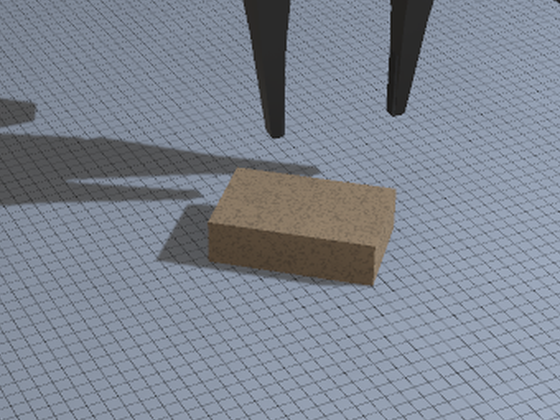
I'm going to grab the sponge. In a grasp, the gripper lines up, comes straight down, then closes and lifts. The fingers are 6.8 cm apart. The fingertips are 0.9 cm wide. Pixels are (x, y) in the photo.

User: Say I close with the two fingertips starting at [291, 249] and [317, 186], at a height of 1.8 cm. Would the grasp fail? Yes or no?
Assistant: No
